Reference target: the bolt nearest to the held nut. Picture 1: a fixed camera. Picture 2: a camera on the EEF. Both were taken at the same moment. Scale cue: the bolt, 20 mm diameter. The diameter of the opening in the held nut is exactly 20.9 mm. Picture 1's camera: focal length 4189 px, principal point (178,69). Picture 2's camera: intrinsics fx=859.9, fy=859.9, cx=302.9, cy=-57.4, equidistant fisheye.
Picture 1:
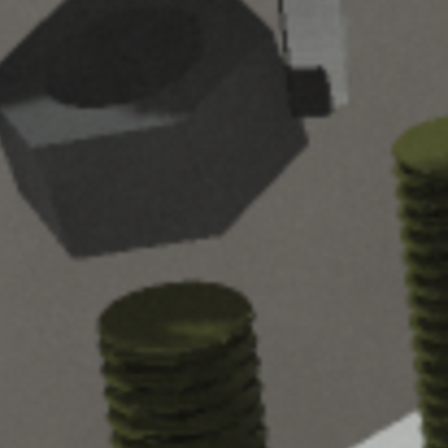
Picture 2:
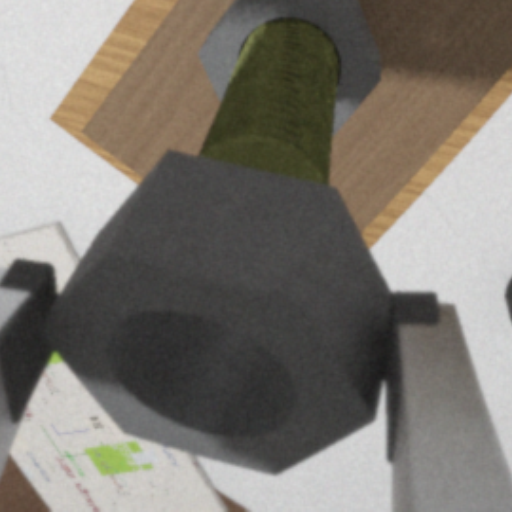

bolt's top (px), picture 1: (173,311)
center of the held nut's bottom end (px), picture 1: (163,170)
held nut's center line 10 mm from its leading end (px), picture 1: (140,103)
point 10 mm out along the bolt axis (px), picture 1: (164,236)
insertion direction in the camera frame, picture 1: [0.11, 0.93, 0.35]
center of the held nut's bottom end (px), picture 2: (244,269)
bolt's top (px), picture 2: (255,201)
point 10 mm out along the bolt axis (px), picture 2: (246,238)
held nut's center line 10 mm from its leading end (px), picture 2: (219,331)
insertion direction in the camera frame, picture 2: [0.06, -0.19, 0.98]
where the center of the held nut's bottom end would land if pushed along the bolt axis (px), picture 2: (261,198)
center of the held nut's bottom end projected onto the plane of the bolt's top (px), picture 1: (180,308)

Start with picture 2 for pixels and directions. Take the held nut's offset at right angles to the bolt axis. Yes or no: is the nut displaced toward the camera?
Yes

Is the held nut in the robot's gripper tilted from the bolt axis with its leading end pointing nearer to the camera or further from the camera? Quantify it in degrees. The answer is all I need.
14° nearer

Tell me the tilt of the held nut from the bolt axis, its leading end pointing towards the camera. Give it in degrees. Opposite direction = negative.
14

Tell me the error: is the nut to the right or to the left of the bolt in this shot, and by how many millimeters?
To the right, 0.6 millimeters

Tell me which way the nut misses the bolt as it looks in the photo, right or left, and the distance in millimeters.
Right, 0.6 millimeters

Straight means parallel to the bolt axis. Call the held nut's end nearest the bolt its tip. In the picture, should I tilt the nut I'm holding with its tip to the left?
Yes

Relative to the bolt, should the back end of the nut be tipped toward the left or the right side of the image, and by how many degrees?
Toward the right side, 6 degrees
